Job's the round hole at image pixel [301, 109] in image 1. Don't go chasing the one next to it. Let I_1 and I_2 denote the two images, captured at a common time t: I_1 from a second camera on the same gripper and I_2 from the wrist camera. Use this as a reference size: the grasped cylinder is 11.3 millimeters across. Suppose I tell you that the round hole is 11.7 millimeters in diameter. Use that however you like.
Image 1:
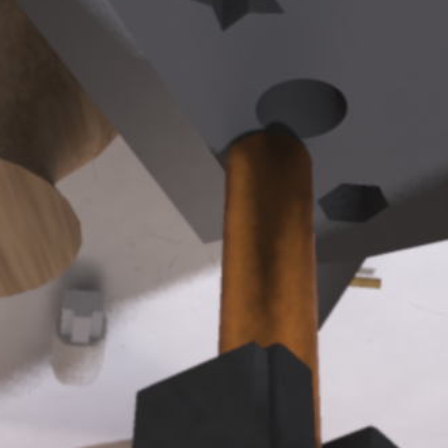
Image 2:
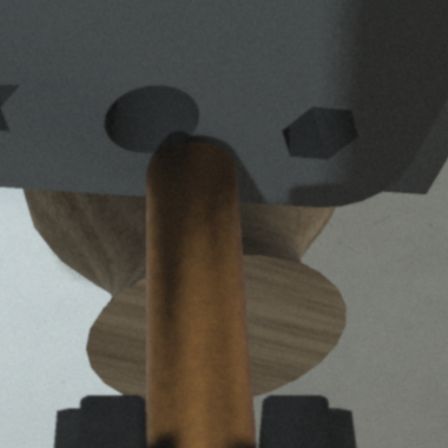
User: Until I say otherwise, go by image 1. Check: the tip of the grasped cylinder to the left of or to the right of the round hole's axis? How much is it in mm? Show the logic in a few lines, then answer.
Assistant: Leading end at (269, 158), round hole at (301, 109)
Gap along the axis ≈ 1.0 mm
Pushed straight in, it lands at (268, 152)
Its miss has a component of 34.6 px to the left
Scale that way ≈ 7.75 px/mm
Offset = 34.6 / 7.75 = 4.5 mm
Answer: left, 4.5 mm
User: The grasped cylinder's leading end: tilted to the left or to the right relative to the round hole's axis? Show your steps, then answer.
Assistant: Leading end at (269, 158)
20 mm back along its center line: (268, 277)
If it were straight, that would be at (273, 289)
The difference has a component of 4.4 px to the left
At about 8.34 px/mm, that's 4.4 / 8.34 = 0.5 mm
Its rear end leans asin(0.5 / 20) = 1° that way, so its leading end points to the right
Answer: right
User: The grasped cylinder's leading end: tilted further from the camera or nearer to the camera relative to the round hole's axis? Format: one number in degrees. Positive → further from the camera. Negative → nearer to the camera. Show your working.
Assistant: If it were straight, the grasped cylinder would be seen about 52° from end-on
It's seen about 45° from end-on
Its rear end leans 52 - 45 = 7° nearer to the camera, so its leading end points further from the camera
Answer: 7
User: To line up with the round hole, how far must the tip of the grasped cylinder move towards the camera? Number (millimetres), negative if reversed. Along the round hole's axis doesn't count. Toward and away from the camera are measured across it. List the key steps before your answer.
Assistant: Image 1: leading end at (269, 158), round hole at (301, 109)
Image 2: leading end at (191, 168), round hole at (152, 120)
Let g be the gap along the axis, d the offset away from image 1's camera, and s the offset to the right in image 1
s ≈ -4.5 mm
In image 1 it looks 6.1 mm out along the axis: 0.76 g + 0.65 d + 0.01 s = 6.1
In image 2 it looks 3.9 mm across the axis (right is positive): 0.79 d + 0.62 s = 3.9
Solving: g = 0.8 mm, d = 8.5 mm
Answer: 8.5
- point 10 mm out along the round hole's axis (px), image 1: (305, 172)
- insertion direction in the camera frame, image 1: [-0.01, -0.79, 0.61]
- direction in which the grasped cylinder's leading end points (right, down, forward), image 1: [0.02, -0.71, 0.70]
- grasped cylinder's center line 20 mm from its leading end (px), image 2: (195, 292)
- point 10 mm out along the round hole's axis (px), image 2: (162, 181)
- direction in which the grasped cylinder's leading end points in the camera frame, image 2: [-0.01, -0.71, 0.70]
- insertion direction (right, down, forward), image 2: [-0.13, -0.74, 0.66]
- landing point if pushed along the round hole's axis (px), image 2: (190, 162)
